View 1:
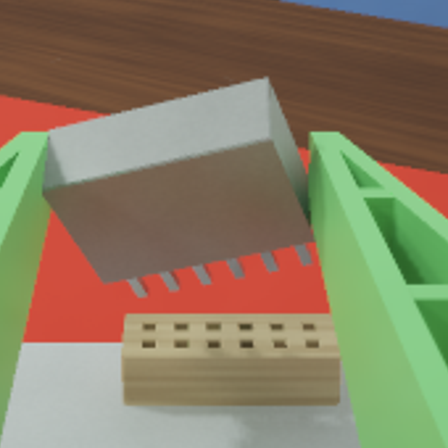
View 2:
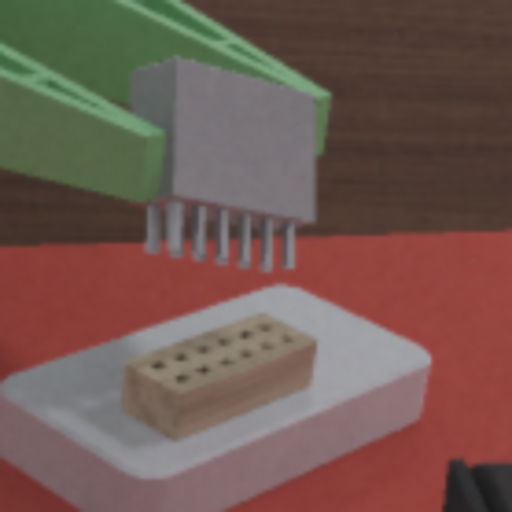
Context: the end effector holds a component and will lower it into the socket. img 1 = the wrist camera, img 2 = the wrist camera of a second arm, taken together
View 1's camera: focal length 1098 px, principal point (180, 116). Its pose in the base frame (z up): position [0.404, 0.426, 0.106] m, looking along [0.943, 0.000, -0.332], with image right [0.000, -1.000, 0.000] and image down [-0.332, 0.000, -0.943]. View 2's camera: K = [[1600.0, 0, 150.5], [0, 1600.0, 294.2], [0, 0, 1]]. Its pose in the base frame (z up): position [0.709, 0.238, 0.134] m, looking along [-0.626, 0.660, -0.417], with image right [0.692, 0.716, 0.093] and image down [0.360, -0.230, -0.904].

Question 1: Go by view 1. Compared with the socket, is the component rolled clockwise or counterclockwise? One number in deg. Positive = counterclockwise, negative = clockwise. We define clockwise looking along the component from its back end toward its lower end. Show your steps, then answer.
Across its lower end, its midline runs from (139, 280) to (311, 245)
Matched to the socket, that would run from (139, 286) to (310, 238)
So it's rolled about 5° clockwise
Answer: -5
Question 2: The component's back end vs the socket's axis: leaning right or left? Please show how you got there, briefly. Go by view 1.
Lower end at (223, 263)
20 mm back along its center line: (179, 180)
If it were straight, that would be at (225, 137)
The difference has a component of 44.7 px left
At about 7.14 px/mm, that's 44.7 / 7.14 = 6.3 mm
Its back end leans asin(6.3 / 20) = 18° that way, so its lower end points right
Answer: Left
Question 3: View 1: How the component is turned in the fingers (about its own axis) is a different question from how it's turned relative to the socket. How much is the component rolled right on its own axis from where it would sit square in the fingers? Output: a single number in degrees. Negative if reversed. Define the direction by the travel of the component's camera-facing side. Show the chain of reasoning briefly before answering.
Across its lower end, its midline runs from (139, 280) to (311, 245)
Square in the fingers, that would run from (139, 280) to (311, 244)
So it's rolled about 1° left
Answer: -1
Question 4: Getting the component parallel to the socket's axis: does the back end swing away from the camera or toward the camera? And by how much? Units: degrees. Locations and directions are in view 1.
Away, 27°
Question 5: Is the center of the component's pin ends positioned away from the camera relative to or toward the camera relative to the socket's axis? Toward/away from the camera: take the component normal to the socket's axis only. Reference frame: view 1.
Toward
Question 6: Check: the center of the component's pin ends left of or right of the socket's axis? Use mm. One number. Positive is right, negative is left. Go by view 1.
-1.2
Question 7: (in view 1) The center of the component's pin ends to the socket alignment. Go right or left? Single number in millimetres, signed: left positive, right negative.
-1.2
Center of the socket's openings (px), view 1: (230, 334)
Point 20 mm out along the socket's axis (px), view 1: (232, 218)
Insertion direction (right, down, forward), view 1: [0.00, 0.94, 0.33]
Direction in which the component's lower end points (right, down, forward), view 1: [0.33, 0.66, 0.68]
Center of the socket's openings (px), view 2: (223, 351)
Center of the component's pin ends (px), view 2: (221, 260)
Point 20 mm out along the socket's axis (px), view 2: (238, 239)
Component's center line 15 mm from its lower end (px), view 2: (223, 170)
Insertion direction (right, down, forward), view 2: [-0.09, 0.90, 0.42]
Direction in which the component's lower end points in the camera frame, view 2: [-0.03, 0.99, -0.13]
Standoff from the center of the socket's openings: 14.5 mm
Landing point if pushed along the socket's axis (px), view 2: (212, 339)
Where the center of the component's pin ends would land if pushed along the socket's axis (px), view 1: (222, 347)
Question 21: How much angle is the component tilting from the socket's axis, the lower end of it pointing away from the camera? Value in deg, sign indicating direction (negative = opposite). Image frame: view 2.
-32
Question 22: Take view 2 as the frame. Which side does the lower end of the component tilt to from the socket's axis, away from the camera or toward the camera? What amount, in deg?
Toward, 32°
